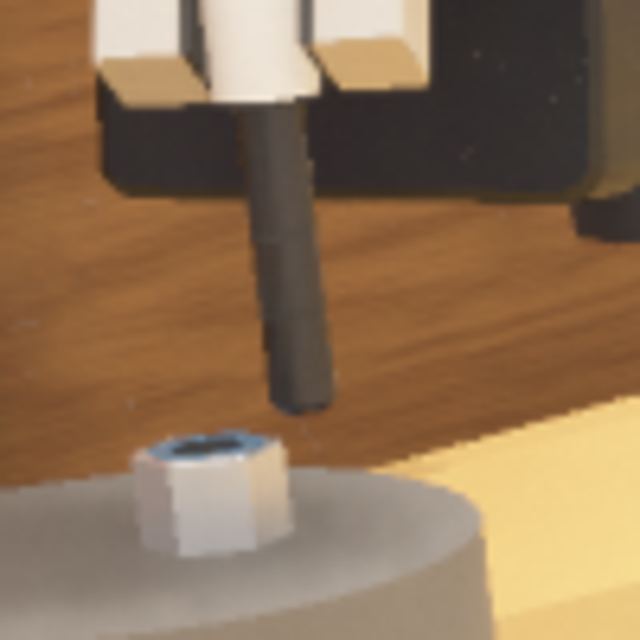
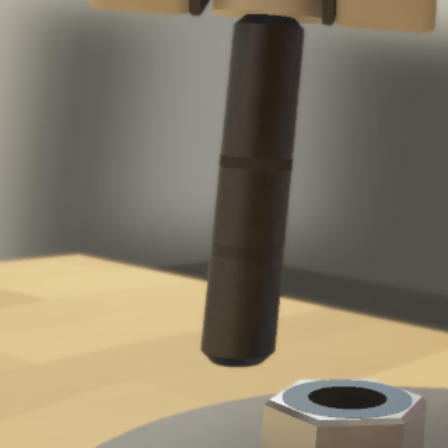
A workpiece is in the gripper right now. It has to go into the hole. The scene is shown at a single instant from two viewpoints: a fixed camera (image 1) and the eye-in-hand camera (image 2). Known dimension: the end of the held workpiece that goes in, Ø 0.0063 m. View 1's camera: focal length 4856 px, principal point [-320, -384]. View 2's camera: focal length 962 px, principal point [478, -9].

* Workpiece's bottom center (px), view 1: [304, 409]
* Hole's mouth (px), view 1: [206, 446]
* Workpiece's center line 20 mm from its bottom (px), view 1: [279, 199]
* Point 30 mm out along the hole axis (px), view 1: [168, 133]
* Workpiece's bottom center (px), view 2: [237, 360]
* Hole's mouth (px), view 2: [347, 397]
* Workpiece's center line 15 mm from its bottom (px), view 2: [254, 184]
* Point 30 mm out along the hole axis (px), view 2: [375, 56]
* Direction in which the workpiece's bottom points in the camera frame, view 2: [-0.07, 0.99, -0.13]
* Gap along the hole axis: 2.8 mm
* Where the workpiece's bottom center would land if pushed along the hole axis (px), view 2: [233, 395]
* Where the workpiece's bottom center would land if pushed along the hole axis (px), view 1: [308, 439]
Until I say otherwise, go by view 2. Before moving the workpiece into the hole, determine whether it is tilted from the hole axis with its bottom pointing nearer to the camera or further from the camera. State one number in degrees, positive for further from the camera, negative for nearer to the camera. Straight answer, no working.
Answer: 0
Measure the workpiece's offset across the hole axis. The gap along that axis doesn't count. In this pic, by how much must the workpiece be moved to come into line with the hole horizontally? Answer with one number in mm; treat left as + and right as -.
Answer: -9.8 mm
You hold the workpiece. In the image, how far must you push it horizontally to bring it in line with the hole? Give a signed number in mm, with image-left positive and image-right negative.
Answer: -9.8 mm
